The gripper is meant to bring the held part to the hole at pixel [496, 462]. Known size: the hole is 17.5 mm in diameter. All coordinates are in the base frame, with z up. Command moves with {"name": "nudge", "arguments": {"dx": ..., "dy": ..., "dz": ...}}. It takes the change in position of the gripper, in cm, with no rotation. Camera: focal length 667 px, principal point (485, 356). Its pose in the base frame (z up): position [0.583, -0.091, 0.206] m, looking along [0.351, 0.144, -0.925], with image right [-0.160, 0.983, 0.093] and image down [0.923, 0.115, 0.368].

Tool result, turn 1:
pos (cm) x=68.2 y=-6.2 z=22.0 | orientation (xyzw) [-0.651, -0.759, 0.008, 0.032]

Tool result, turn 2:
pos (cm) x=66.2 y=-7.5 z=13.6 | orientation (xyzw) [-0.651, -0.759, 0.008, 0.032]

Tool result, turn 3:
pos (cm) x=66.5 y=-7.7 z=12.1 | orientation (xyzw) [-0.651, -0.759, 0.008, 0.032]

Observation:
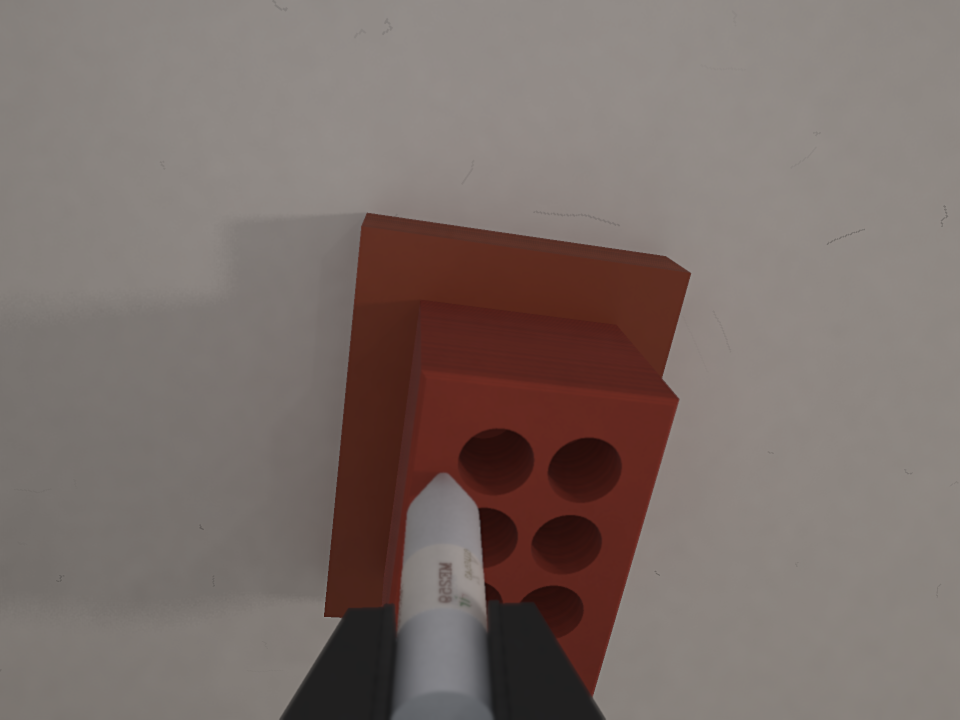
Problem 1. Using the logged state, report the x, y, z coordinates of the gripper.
x=66.5 y=-7.7 z=12.1

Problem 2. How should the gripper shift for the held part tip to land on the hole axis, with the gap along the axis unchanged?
{"name": "nudge", "arguments": {"dx": -0.6, "dy": 1.1, "dz": 0.0}}
